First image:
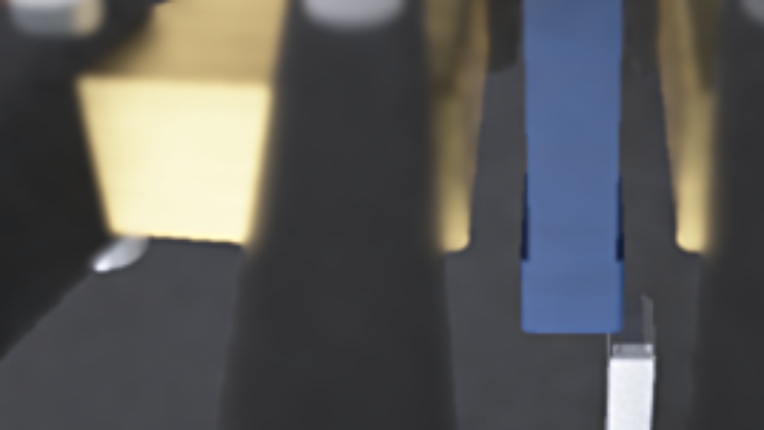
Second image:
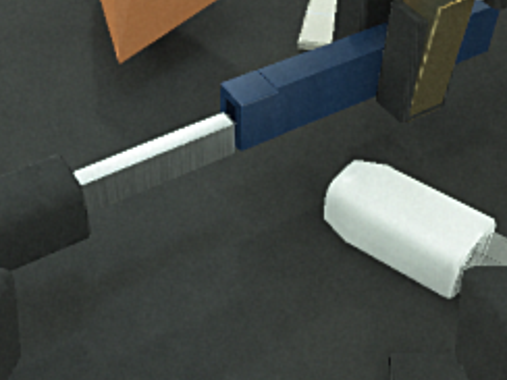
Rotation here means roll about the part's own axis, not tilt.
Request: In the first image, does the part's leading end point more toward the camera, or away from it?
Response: away
